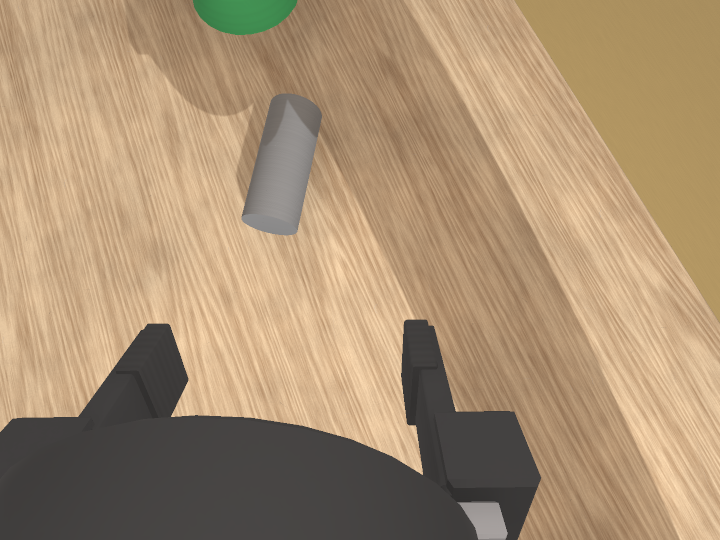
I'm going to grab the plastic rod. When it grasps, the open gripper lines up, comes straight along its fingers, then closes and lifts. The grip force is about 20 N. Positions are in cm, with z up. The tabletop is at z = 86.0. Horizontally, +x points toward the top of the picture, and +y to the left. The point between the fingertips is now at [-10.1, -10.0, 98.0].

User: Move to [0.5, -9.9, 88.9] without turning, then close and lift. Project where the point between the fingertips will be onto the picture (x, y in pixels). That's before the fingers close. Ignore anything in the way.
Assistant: [323, 169]

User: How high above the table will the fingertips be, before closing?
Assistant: 2.9 cm

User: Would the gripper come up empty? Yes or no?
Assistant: Yes

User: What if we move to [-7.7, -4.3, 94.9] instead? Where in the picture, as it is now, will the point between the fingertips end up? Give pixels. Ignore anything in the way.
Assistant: [159, 291]

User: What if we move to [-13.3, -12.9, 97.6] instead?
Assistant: [390, 470]
